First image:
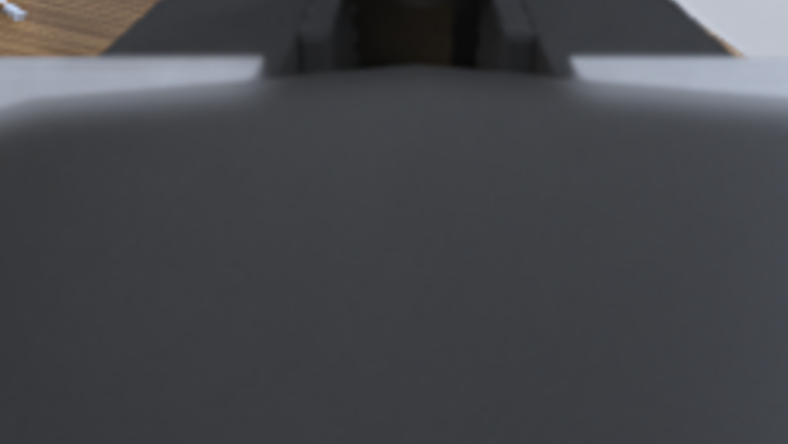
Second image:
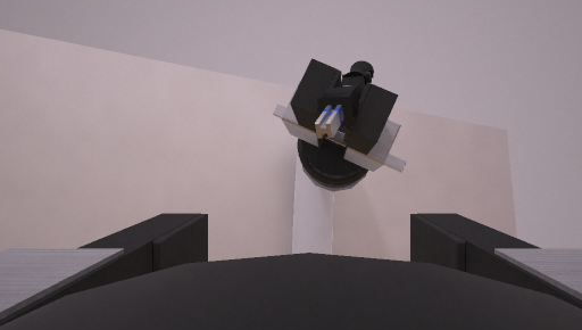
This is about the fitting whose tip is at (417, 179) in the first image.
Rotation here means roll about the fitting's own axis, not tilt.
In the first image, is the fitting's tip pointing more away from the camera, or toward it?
Away

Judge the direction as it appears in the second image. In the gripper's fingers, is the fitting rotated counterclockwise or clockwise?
Counterclockwise
